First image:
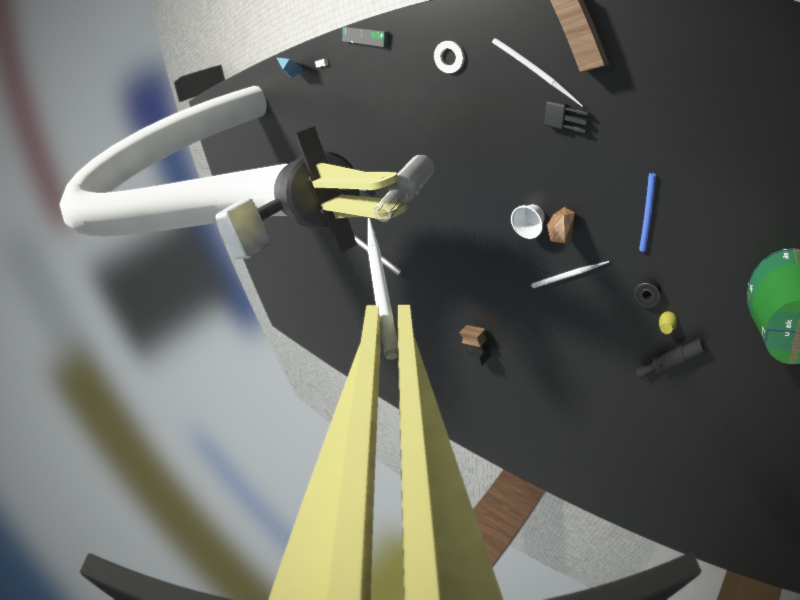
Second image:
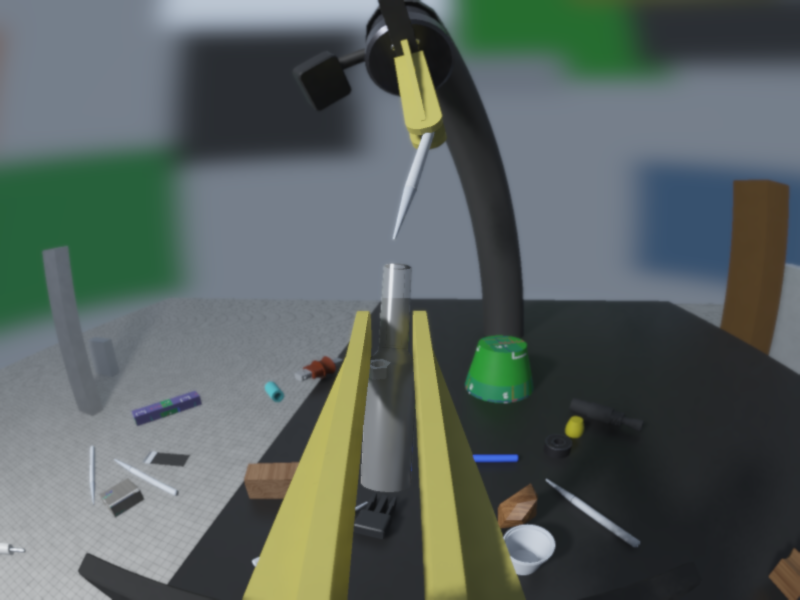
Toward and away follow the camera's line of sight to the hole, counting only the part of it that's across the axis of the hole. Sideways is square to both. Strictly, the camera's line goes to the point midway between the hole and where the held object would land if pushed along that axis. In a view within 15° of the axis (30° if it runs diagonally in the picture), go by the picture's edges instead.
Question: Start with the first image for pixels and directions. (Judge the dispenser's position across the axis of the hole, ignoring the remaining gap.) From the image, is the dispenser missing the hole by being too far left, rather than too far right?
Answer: Yes

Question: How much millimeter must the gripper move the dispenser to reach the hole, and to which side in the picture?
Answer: 4.2 mm to the right

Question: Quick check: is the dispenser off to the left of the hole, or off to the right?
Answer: It's off to the left.

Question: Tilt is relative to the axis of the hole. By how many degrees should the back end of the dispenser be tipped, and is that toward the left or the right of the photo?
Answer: 22°, toward the left.
